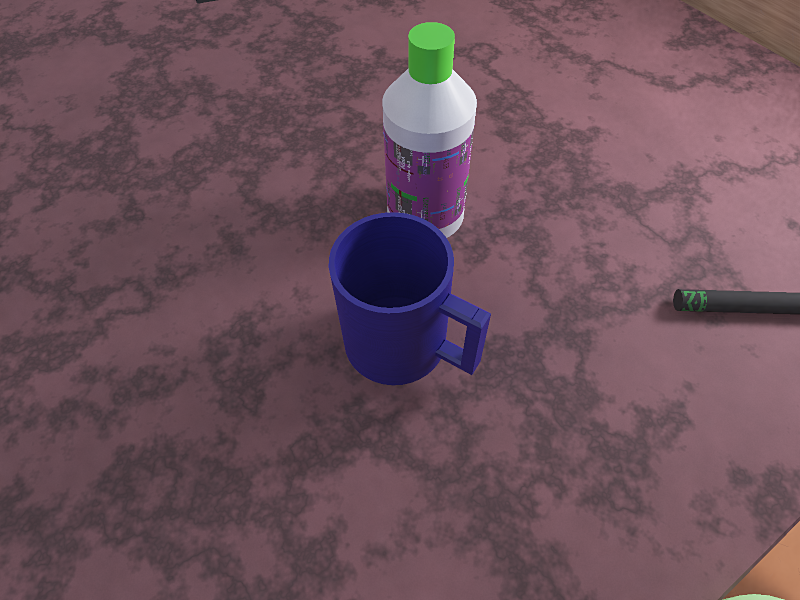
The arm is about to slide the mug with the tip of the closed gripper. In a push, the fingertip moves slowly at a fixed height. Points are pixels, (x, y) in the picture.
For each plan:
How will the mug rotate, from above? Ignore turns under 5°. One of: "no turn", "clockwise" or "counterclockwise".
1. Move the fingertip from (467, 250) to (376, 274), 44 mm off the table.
counterclockwise
